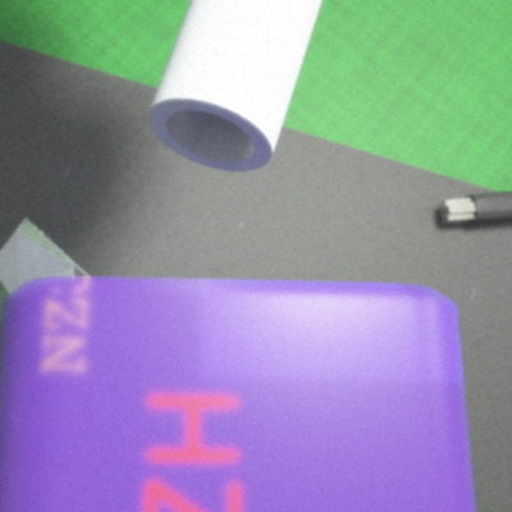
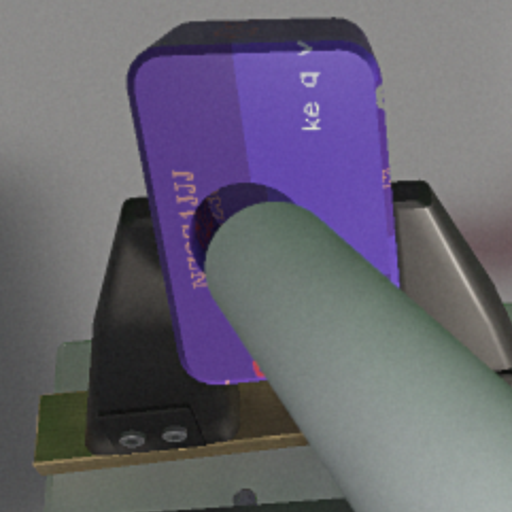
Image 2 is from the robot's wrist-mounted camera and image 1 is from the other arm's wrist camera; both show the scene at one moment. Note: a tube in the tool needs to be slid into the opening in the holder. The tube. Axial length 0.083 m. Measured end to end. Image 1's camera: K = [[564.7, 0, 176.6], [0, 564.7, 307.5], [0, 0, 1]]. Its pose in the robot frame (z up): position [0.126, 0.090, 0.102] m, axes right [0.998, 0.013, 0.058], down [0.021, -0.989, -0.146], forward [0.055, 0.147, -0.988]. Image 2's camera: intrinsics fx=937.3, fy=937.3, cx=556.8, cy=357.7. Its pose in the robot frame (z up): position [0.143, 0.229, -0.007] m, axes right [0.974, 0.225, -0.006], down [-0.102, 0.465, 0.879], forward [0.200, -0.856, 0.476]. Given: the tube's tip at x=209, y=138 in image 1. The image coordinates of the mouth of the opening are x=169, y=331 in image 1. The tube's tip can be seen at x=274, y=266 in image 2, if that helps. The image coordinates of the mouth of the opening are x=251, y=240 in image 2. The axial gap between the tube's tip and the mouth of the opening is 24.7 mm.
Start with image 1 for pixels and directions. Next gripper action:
Tilt the tube's rear end 18° to the left, pivoting on its leading end. Shift the tube 4 mm to the left and 5 mm toward the viewer. Then guide it straight in.
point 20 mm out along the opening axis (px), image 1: x=172, y=156
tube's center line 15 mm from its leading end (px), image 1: x=245, y=34
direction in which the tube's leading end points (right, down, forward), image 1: [-0.31, 0.93, -0.18]
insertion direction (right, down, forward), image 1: [-0.01, 0.98, -0.20]
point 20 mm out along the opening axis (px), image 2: x=240, y=288
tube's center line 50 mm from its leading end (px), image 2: x=450, y=467
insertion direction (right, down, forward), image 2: [-0.22, -0.41, 0.88]
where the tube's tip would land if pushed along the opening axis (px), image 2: x=281, y=209
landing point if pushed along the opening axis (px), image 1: x=209, y=338

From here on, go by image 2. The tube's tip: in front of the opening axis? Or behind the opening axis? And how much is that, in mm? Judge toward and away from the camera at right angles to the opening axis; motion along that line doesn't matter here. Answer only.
in front, 5 mm

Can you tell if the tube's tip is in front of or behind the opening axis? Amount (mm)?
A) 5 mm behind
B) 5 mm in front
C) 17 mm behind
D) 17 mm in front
B
